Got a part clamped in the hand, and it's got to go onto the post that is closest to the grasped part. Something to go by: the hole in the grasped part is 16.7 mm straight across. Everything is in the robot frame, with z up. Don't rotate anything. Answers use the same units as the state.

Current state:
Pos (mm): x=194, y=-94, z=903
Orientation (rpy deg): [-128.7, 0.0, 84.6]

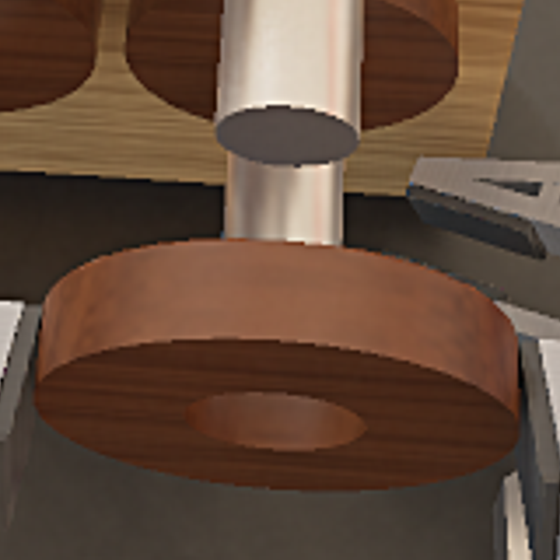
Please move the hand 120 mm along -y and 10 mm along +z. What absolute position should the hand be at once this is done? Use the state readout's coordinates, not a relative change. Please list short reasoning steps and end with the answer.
Now at x=194, y=-94, z=903
Move by x=0, y=-120, z=10
x: 194 + 0 = 194
y: -94 - 120 = -214
z: 903 + 10 = 913
=> x=194, y=-214, z=913
